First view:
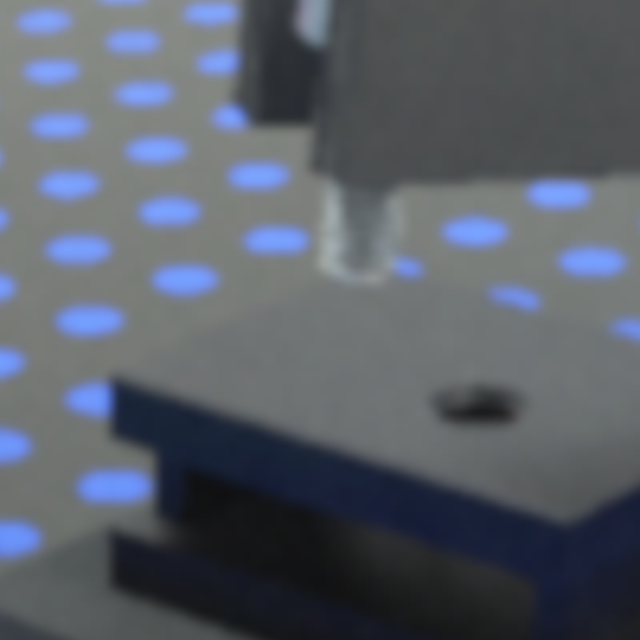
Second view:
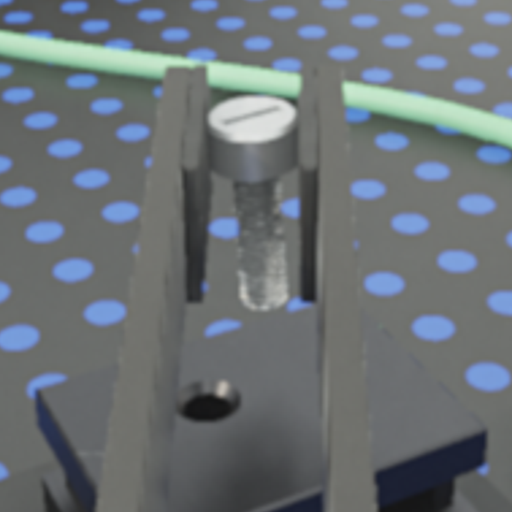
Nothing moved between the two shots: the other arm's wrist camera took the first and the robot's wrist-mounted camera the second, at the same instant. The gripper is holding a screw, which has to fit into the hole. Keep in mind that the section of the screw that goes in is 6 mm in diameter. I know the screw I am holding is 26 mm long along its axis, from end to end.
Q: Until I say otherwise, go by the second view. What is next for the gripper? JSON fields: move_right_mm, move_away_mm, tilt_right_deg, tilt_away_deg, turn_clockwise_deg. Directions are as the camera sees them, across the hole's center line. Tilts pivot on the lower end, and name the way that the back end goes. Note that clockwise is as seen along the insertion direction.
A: {"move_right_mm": -7.6, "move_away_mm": -7.2, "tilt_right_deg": 3, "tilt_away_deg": 0, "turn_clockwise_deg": 0}
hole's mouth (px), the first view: (479, 405)
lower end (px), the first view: (359, 268)
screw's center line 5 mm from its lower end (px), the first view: (362, 209)
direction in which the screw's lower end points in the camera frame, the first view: [0.04, 0.83, 0.55]
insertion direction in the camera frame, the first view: [0.06, 0.86, 0.51]
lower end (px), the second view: (264, 297)
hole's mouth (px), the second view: (207, 401)
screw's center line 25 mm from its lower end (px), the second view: (252, 121)
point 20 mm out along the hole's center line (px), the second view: (202, 262)
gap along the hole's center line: 10.2 mm
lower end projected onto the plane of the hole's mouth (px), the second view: (265, 364)
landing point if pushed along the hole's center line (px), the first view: (355, 388)
